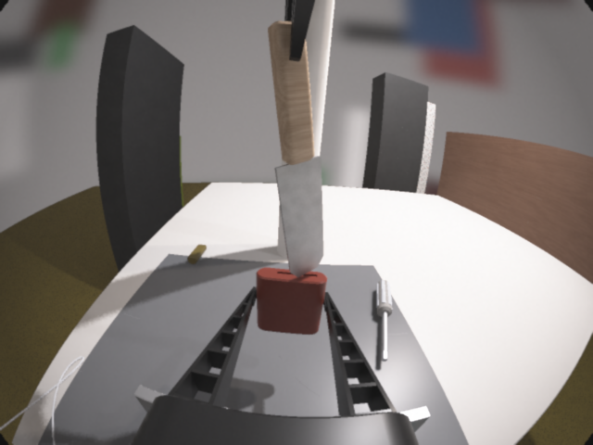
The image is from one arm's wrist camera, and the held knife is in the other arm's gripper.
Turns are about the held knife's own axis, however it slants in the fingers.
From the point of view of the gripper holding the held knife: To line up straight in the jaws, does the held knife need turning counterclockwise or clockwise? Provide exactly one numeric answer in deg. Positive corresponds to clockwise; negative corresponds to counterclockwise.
20

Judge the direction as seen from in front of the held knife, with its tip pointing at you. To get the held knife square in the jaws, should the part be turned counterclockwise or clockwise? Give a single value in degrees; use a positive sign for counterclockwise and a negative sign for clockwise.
20

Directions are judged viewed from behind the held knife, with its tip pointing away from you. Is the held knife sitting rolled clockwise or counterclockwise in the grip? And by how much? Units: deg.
20° counterclockwise
